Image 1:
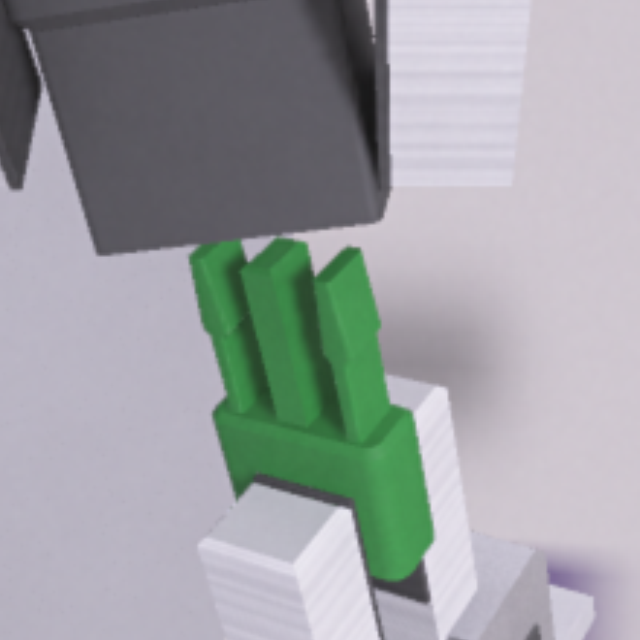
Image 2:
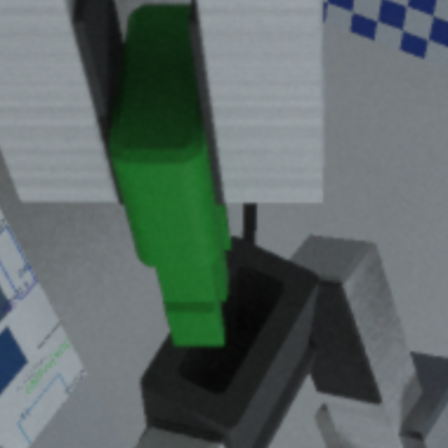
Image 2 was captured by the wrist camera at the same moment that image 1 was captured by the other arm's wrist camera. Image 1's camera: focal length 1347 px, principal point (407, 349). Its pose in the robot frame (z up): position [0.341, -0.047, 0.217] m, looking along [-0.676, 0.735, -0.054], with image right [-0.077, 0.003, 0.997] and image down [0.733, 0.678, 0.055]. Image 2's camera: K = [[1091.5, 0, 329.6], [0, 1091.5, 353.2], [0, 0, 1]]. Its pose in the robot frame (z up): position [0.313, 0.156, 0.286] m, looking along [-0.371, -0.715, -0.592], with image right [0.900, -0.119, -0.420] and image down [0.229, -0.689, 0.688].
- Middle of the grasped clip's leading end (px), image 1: (273, 252)
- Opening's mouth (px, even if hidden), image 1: (250, 209)
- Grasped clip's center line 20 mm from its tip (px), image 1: (307, 398)
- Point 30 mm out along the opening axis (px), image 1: (309, 455)
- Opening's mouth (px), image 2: (232, 328)
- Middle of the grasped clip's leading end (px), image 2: (203, 290)
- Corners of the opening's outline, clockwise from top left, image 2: (241, 262), (288, 284), (222, 397), (173, 374)
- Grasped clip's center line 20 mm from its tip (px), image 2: (186, 201)
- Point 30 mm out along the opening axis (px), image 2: (236, 217)
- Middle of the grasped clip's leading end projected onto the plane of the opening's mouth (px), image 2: (203, 313)
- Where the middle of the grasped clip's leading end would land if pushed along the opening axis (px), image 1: (259, 191)

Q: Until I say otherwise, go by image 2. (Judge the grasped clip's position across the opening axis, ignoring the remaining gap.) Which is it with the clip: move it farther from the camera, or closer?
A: Move it closer to the camera, 2 mm.

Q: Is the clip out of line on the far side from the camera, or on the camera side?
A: On the far side from the camera, 2 mm.

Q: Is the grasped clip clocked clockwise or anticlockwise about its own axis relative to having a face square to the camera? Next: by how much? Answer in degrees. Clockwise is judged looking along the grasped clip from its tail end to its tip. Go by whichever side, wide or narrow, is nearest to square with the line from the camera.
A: 12° clockwise

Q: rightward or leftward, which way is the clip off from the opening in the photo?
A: leftward

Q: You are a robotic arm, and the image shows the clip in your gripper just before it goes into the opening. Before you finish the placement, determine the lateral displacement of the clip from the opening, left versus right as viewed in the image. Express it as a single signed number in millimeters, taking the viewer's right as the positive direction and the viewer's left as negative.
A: -4 mm

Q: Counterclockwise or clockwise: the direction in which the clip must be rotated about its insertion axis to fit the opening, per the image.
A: clockwise

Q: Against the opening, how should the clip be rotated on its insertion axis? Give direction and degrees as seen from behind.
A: Clockwise 25°

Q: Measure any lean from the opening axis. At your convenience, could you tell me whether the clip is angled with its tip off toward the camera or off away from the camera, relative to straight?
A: Toward

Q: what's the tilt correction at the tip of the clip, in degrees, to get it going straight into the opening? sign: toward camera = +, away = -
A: -5°

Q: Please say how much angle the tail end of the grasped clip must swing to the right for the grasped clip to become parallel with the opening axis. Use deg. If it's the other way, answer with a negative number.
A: 6

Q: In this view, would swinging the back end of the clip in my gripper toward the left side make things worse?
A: Yes
